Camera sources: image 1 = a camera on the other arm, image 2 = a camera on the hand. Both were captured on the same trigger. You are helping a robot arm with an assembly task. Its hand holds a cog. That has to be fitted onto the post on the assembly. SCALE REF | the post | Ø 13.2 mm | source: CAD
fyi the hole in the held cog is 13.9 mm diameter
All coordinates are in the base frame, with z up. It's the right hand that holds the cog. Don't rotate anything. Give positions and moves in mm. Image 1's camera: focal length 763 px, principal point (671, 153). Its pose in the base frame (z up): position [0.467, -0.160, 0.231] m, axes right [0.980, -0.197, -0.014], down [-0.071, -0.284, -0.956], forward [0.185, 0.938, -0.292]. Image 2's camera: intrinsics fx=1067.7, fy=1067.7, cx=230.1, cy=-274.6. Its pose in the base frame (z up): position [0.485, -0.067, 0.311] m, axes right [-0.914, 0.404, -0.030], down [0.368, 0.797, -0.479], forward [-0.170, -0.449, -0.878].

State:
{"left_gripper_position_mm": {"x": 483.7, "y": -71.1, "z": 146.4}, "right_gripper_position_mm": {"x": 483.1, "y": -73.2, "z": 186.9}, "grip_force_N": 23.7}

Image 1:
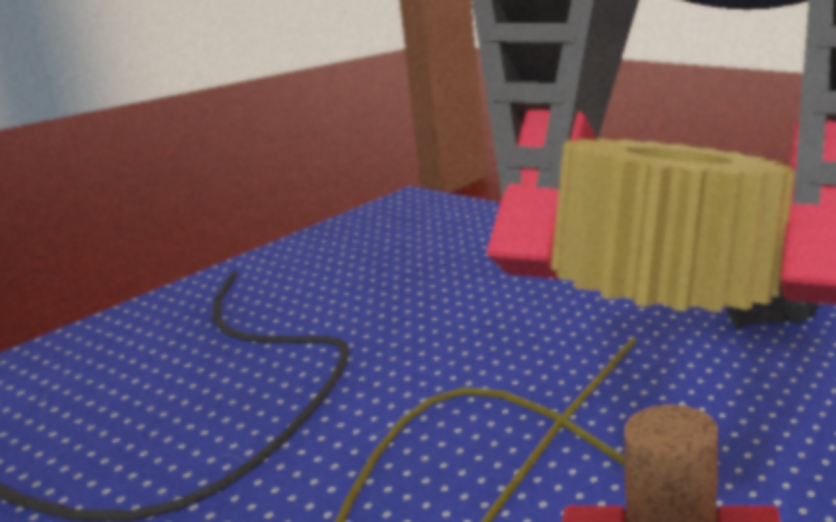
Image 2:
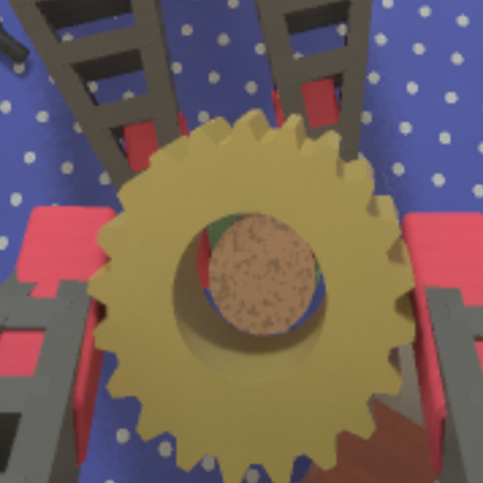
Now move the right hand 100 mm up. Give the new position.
{"x": 483.1, "y": -73.2, "z": 286.9}
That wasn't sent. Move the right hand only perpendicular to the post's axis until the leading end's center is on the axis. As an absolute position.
{"x": 484.3, "y": -70.7, "z": 186.6}
